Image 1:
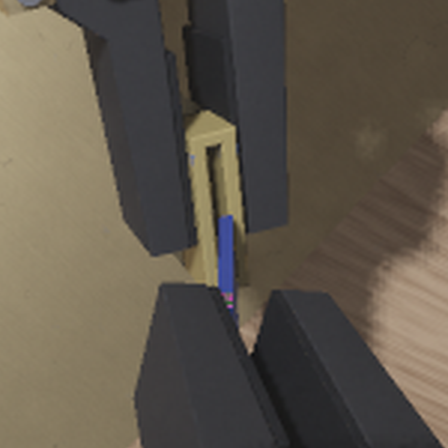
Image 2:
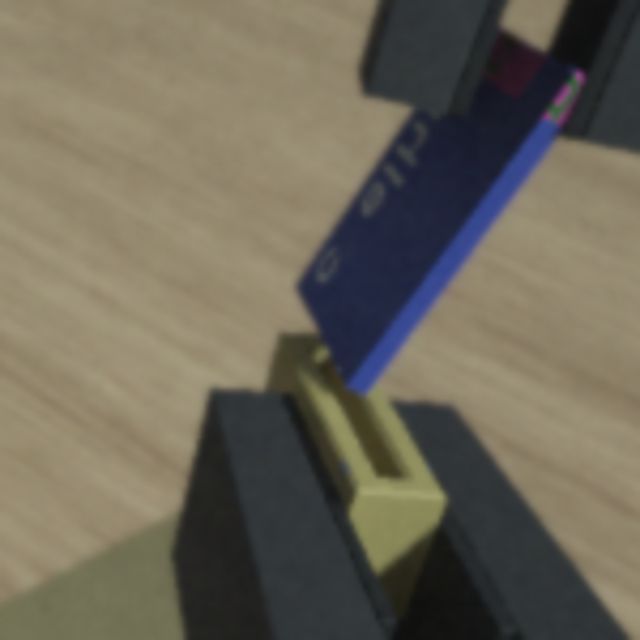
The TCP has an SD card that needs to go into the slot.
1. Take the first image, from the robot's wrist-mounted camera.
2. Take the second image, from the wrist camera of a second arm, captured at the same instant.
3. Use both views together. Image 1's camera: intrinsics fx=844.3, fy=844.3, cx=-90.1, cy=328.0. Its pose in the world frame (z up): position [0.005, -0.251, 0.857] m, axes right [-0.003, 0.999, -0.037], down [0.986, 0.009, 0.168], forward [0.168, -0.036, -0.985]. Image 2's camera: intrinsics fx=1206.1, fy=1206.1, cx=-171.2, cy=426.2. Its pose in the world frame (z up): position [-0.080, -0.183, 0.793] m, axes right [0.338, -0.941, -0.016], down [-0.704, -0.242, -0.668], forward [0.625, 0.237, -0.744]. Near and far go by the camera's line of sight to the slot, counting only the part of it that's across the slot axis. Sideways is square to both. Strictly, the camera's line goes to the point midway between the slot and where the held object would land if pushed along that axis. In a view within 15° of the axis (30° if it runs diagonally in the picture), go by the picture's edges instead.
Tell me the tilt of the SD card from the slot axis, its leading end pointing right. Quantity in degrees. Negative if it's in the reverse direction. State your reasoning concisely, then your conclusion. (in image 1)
Leading end at x=230, y=278
10 mm back along its center line: x=229, y=305
If it were straight, that would be at x=251, y=300
The difference has a component of 19.2 px left
At about 5.97 px/mm, that's 19.2 / 5.97 = 3.2 mm
Its back end leans asin(3.2 / 10) = 19° that way, so its leading end points right
Final answer: 19

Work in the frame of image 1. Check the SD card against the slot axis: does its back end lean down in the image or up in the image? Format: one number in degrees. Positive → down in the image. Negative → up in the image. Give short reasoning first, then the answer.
Leading end at x=230, y=278
10 mm back along its center line: x=229, y=305
If it were straight, that would be at x=251, y=300
The difference has a component of 6.1 px down in the image
At about 5.59 px/mm, that's 6.1 / 5.59 = 1.1 mm
Its back end leans asin(1.1 / 10) = 6° that way, so its leading end points up in the image
Final answer: 6

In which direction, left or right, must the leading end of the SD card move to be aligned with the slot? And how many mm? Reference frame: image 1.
left, 2.9 mm

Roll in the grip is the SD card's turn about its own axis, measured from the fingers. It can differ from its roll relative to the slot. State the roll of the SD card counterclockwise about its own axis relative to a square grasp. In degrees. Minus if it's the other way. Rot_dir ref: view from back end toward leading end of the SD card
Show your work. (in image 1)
Across its leading end, its midline runs from x=223, y=278 to x=236, y=277
Square in the fingers, that would run from x=223, y=276 to x=236, y=279
So it's rolled about 15° counterclockwise
Final answer: 15

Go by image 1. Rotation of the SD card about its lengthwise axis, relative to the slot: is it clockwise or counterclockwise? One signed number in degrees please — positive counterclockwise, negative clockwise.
-2

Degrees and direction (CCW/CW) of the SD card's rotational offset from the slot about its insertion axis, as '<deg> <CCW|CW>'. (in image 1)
2 CW

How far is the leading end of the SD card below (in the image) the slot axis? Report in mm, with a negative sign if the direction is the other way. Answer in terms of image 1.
11.2

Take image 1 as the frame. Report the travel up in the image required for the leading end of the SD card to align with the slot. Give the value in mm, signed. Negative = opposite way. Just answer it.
11.2

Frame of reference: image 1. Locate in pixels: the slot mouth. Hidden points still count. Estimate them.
x=221, y=215

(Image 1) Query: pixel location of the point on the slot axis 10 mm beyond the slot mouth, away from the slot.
x=243, y=234

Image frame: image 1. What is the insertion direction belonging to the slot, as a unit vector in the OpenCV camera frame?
[-0.01, -0.43, 0.90]

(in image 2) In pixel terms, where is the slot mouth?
x=354, y=403

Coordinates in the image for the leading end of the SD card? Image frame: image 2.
x=326, y=337

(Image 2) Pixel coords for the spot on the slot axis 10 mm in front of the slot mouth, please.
x=383, y=309

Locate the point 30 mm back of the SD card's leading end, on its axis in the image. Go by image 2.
x=516, y=65

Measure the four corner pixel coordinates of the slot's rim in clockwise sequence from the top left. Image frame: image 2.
x=309, y=342, x=333, y=344, x=408, y=477, x=378, y=475

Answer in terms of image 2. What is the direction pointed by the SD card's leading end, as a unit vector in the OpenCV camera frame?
[-0.37, 0.78, 0.50]

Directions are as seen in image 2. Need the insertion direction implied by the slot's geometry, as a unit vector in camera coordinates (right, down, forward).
[-0.03, 0.84, 0.53]

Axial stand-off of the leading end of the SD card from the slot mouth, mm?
1.0 mm

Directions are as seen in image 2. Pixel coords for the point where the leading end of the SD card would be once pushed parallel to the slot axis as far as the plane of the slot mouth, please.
x=323, y=346

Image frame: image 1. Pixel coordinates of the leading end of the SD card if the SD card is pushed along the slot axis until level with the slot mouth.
x=228, y=275

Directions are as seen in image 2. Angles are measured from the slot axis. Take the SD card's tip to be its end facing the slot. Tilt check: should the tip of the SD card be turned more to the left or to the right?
right

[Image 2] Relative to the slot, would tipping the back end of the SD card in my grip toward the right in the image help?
No
